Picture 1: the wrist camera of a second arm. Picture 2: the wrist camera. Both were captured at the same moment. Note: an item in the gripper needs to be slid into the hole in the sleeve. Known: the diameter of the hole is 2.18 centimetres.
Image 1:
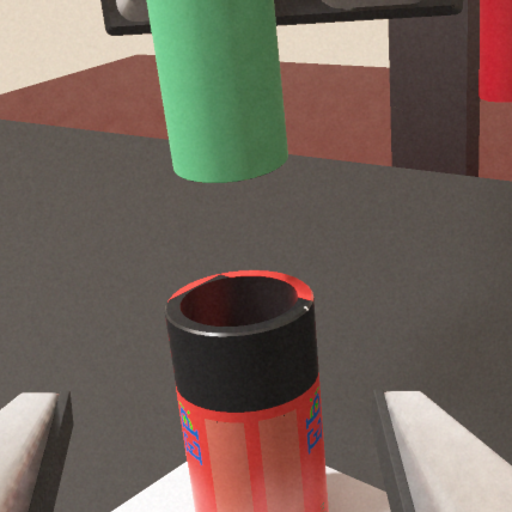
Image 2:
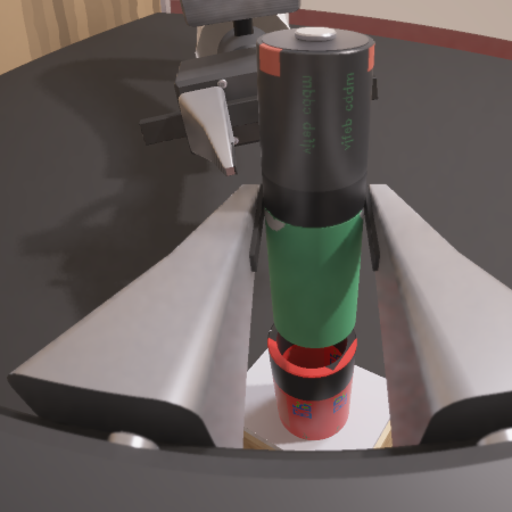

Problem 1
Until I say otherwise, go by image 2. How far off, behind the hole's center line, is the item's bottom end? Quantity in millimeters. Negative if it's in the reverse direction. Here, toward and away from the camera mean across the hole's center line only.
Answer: -9.4
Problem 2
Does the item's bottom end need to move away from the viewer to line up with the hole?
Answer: Yes
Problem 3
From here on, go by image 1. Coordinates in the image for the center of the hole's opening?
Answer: (238, 299)
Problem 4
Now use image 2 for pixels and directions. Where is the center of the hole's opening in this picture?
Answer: (311, 339)
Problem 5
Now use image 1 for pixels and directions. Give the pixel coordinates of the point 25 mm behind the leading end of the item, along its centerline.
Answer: (213, 22)
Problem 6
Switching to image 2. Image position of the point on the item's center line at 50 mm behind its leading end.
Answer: (314, 139)
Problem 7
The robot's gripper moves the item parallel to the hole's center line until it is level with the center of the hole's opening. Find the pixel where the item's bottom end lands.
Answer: (315, 364)
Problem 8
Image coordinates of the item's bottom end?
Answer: (314, 317)
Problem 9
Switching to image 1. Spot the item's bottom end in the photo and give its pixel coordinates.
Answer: (231, 162)
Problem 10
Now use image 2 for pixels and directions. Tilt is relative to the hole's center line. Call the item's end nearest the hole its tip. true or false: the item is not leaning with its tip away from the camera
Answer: true
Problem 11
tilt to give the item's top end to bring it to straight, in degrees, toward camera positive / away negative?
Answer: +3.7°
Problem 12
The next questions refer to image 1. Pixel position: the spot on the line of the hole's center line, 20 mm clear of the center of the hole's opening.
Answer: (227, 196)
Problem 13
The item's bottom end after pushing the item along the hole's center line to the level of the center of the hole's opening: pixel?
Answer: (243, 278)
